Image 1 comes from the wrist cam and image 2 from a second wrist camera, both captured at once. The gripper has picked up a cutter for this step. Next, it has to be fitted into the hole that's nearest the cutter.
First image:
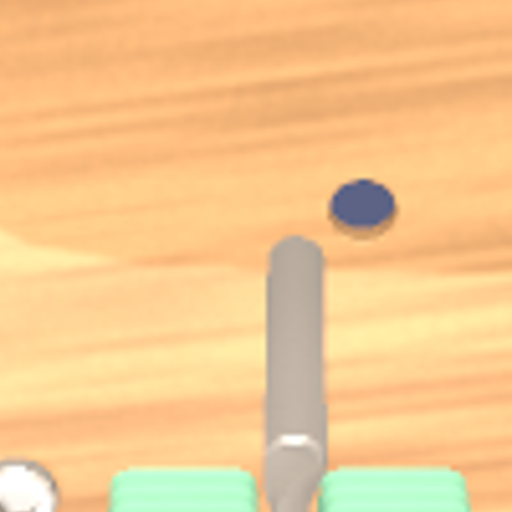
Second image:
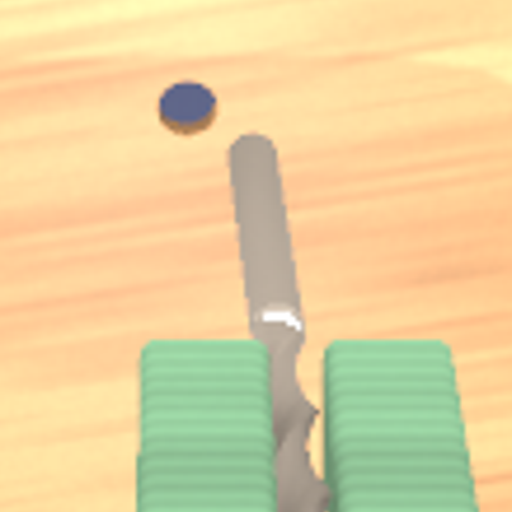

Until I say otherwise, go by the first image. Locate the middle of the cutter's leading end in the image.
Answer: [296, 258]
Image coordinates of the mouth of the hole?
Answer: [362, 211]
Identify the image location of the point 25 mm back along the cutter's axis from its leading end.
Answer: [295, 482]
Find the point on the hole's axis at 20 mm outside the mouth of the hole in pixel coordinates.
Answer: [369, 375]
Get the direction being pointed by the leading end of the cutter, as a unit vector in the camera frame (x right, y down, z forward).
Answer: [0.04, -0.40, 0.92]
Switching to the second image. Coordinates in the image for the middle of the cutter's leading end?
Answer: [251, 152]
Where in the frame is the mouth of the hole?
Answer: [187, 108]
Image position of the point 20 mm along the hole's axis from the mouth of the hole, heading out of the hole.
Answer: [202, 250]
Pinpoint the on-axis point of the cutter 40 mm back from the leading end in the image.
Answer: [301, 490]
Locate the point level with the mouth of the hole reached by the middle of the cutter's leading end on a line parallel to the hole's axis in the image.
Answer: [245, 109]
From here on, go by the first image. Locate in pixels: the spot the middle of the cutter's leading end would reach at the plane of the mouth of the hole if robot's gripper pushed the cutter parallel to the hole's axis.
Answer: [296, 208]
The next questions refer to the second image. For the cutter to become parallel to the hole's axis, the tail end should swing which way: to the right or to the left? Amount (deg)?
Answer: 0°
